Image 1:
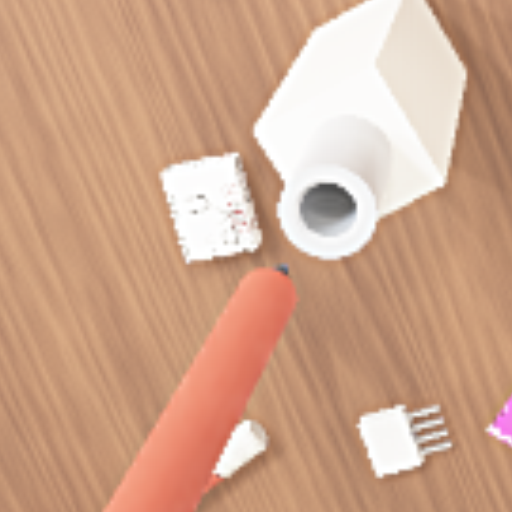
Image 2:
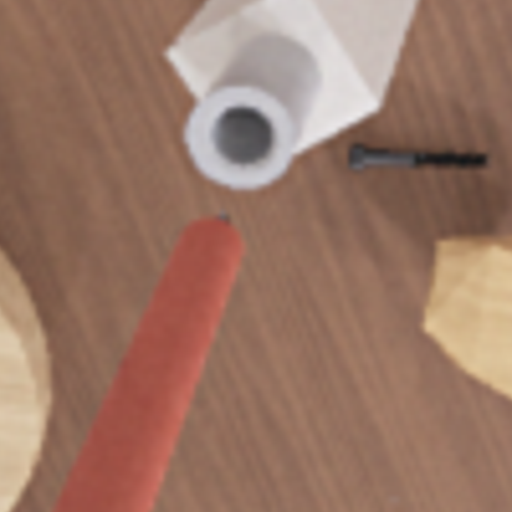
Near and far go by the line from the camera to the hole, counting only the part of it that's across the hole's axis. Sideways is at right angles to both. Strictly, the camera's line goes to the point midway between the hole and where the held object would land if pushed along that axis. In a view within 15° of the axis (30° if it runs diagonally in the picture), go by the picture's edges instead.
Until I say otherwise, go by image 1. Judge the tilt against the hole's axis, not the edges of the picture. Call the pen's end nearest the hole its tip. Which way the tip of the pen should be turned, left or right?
It should be turned to the left.
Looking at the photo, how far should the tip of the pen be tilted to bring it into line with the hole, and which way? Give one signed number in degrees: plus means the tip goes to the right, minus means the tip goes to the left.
-2°
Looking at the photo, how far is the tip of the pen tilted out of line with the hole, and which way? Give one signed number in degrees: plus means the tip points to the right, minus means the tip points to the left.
2°
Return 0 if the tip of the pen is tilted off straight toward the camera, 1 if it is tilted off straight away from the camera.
0
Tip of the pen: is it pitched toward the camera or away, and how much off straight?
Toward, 2°
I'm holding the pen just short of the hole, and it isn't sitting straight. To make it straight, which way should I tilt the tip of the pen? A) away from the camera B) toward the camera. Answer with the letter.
A
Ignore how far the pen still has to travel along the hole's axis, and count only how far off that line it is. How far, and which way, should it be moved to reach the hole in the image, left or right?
3.1 mm right
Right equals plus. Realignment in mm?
3.1 mm
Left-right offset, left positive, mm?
3.1 mm
